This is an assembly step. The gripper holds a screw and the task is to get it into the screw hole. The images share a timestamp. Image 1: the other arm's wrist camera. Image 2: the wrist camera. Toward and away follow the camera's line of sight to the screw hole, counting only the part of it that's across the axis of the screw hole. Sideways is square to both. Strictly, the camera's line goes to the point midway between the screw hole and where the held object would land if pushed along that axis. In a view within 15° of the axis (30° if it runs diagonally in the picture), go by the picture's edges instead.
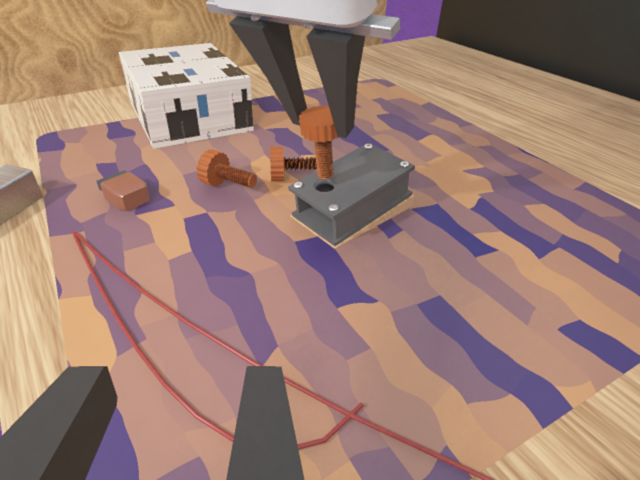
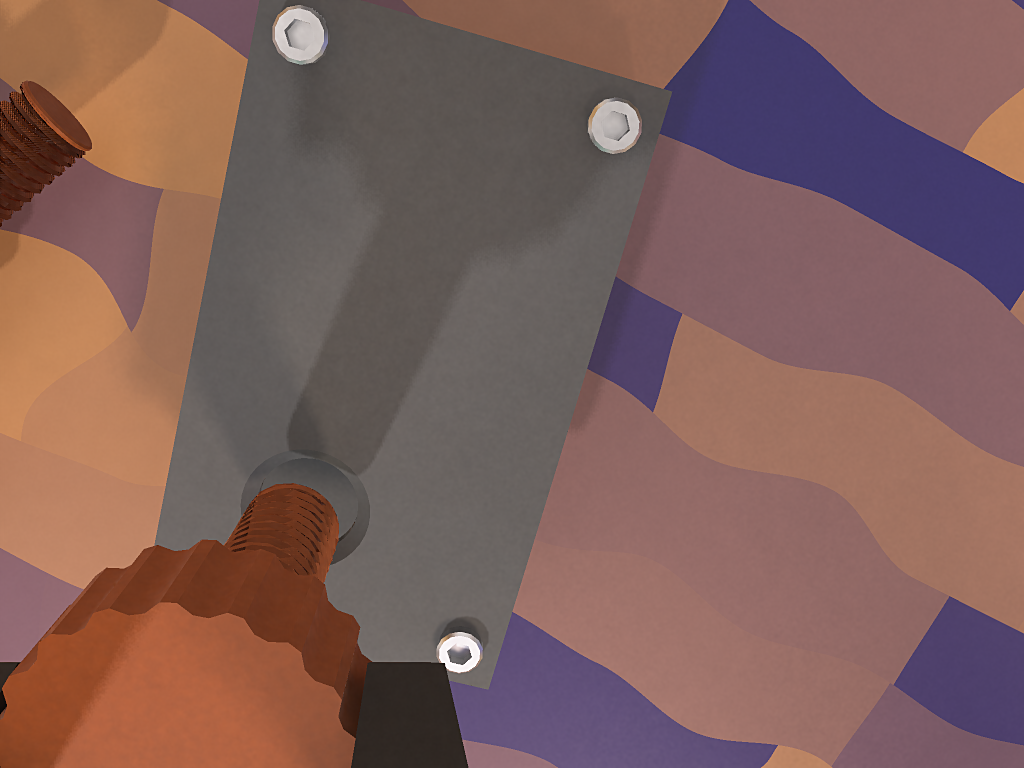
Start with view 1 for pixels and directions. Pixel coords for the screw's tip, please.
(325, 174)
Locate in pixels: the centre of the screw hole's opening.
(325, 185)
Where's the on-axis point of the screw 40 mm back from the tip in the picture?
(322, 123)
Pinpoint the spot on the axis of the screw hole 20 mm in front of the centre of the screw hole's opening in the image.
(323, 161)
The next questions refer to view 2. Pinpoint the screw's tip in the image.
(292, 526)
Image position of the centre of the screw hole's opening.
(305, 510)
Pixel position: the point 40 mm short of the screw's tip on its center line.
(196, 726)
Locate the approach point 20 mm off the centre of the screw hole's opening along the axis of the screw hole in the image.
(272, 582)
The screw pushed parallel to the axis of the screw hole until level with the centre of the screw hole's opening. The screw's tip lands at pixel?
(304, 501)
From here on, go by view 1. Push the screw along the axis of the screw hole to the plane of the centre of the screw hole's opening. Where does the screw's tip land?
(326, 184)
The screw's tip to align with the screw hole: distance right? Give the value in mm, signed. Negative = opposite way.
-1
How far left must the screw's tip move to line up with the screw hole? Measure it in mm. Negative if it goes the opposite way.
1
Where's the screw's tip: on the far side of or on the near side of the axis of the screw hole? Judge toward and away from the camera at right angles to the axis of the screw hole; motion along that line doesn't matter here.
Far side
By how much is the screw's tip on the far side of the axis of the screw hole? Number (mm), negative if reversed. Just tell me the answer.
1
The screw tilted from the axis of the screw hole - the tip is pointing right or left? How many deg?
0°
